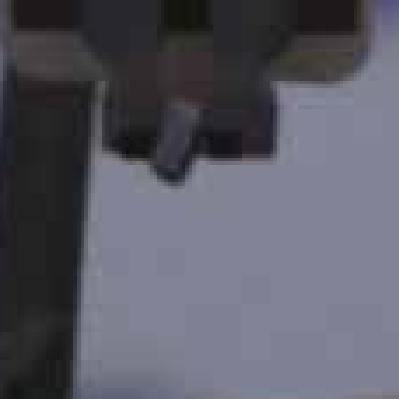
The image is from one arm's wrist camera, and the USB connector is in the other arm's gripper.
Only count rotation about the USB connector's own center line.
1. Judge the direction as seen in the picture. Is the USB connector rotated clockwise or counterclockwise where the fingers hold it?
clockwise
